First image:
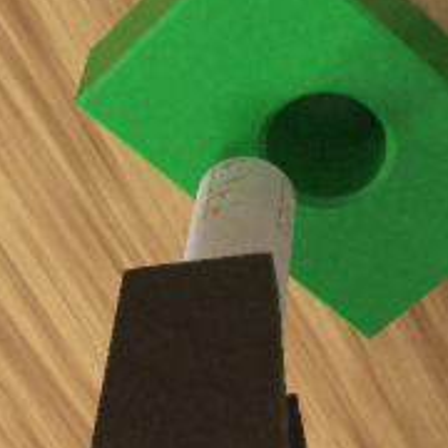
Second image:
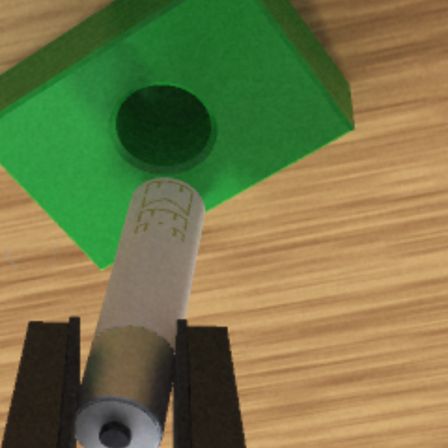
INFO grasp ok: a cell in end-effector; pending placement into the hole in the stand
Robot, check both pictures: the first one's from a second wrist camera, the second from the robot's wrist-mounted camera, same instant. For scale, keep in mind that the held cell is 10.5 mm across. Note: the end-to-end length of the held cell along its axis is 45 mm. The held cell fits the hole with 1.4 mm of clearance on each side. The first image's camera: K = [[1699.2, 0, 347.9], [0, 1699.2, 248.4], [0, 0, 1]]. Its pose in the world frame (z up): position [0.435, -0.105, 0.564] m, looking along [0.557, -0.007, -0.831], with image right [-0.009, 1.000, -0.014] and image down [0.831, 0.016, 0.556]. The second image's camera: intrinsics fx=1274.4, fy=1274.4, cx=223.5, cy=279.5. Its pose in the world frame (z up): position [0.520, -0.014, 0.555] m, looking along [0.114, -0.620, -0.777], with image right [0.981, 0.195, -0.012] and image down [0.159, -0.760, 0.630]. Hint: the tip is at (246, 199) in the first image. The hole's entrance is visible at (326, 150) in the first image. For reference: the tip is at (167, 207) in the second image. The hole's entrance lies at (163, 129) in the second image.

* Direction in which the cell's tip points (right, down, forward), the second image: [0.10, -0.62, 0.78]
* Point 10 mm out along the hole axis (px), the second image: (159, 170)
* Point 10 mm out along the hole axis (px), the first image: (323, 199)

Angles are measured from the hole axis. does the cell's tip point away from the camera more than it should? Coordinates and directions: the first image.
yes

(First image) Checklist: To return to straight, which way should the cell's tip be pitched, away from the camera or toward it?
The tip should be pitched 5° toward the camera.

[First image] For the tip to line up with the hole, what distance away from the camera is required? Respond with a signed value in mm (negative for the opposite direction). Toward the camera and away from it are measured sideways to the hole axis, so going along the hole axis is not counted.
-3

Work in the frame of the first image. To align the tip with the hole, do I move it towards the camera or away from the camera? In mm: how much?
Towards, 3 mm

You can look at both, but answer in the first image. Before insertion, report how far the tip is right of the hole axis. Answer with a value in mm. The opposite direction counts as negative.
-8

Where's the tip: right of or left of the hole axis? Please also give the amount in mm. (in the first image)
Left, 8 mm
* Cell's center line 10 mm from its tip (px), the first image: (239, 244)
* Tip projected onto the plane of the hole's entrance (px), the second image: (170, 180)
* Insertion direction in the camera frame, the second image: [0.01, -0.63, 0.78]
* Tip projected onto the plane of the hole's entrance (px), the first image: (250, 168)
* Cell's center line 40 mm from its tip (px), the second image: (121, 407)

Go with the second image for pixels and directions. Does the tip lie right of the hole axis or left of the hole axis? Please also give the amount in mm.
Right, 2 mm

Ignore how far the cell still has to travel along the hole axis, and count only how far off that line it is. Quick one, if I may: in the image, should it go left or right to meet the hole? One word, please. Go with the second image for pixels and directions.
left

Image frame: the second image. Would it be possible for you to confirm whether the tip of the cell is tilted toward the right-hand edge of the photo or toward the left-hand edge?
It is tilted toward the right-hand edge.

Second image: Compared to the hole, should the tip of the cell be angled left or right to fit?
Left.
